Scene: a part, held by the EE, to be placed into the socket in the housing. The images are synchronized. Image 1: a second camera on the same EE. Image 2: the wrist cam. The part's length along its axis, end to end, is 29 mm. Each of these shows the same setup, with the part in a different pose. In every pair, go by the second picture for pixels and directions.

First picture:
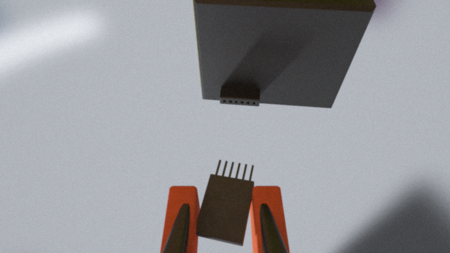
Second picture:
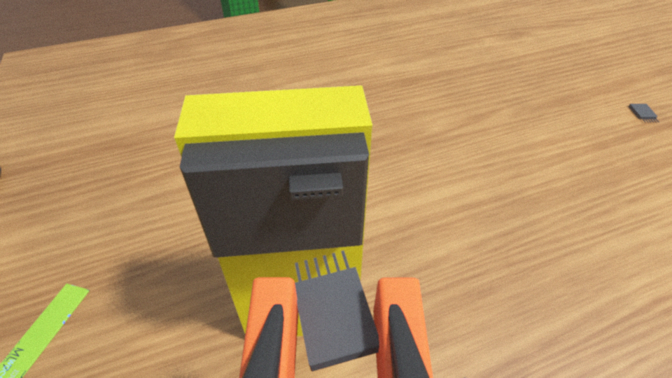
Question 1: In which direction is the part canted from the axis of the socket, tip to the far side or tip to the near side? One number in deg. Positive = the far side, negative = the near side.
3.6

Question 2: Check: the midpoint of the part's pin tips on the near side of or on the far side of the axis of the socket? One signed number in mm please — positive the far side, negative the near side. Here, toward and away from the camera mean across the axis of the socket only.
-4.5

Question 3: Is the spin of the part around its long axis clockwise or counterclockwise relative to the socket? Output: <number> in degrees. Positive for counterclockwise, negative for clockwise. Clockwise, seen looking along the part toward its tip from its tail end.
5.4
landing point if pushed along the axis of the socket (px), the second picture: (313, 184)

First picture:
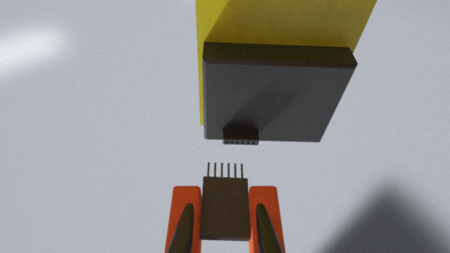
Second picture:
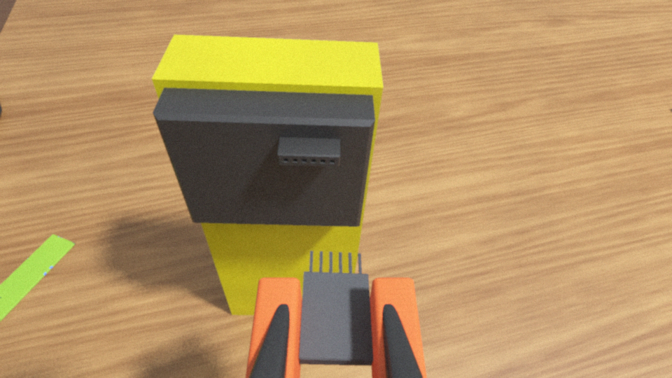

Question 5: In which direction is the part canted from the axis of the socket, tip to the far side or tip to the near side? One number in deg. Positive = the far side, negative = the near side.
0.7

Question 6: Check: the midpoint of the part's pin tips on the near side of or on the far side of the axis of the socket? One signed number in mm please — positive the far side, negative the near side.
13.2

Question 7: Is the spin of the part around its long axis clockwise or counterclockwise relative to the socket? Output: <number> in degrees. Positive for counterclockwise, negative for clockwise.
-2.1
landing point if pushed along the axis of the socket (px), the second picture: (335, 193)

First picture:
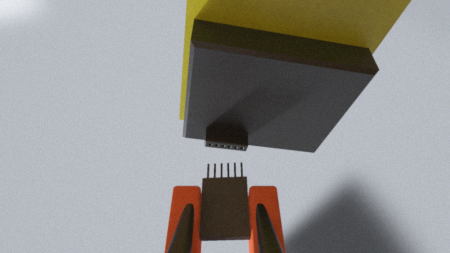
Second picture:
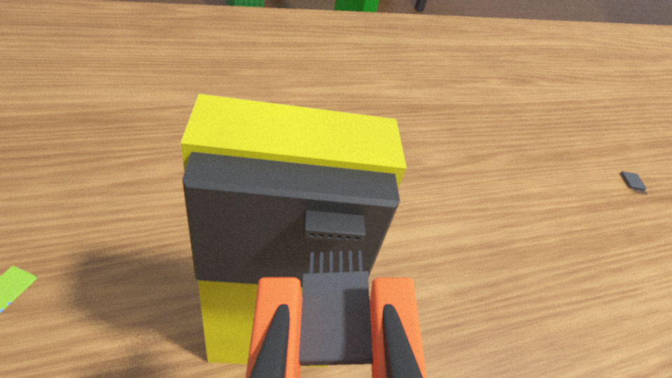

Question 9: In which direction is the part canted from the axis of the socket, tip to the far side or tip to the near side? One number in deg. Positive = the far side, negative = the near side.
-3.0

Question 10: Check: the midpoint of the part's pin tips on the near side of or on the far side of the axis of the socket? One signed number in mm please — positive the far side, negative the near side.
-1.9

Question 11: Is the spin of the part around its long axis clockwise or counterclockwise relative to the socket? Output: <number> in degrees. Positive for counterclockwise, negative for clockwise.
14.0
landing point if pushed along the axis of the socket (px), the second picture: (335, 232)

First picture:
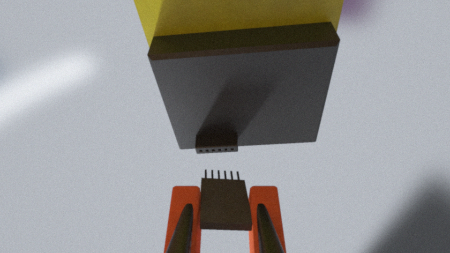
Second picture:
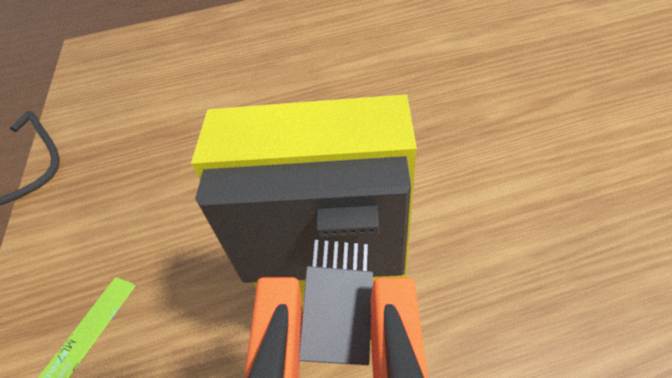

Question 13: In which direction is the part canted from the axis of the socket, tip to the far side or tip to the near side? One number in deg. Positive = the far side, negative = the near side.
-20.2

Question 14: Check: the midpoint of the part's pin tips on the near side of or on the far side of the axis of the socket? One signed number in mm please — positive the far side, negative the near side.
-5.1

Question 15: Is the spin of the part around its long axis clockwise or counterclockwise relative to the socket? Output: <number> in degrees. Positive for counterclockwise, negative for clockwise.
-12.6
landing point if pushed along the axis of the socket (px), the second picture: (340, 221)

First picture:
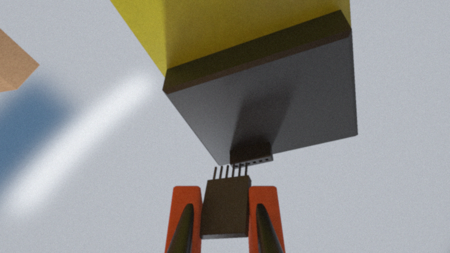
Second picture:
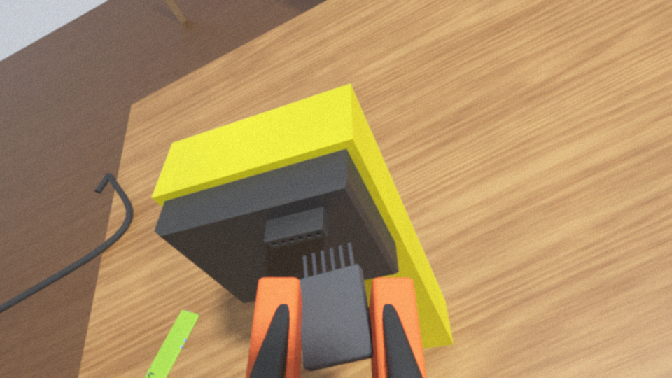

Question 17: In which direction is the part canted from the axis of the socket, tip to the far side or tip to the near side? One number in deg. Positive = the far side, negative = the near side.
-4.3

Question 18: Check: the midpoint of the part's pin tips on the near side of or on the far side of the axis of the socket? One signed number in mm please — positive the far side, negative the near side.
1.2

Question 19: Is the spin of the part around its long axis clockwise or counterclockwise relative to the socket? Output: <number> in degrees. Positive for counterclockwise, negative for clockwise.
-1.0
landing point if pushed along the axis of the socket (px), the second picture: (327, 243)

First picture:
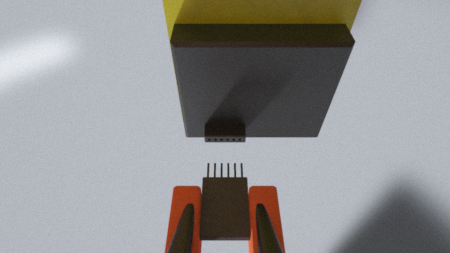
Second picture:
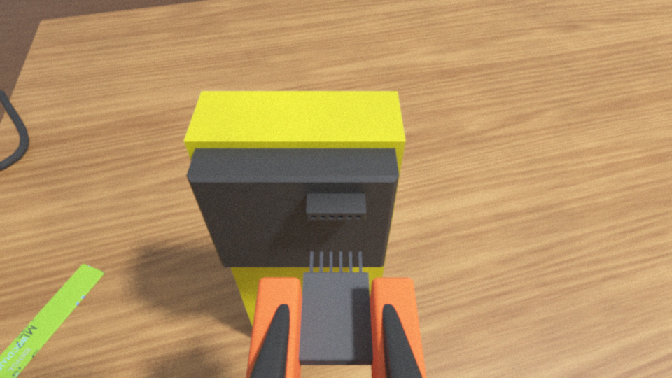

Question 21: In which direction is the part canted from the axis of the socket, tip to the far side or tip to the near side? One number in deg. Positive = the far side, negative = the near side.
0.0

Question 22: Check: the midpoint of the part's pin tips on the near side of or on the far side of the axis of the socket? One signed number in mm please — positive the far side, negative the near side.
0.0

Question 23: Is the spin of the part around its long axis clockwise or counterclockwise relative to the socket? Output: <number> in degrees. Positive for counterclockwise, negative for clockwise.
0.0
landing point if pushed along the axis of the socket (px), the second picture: (336, 217)
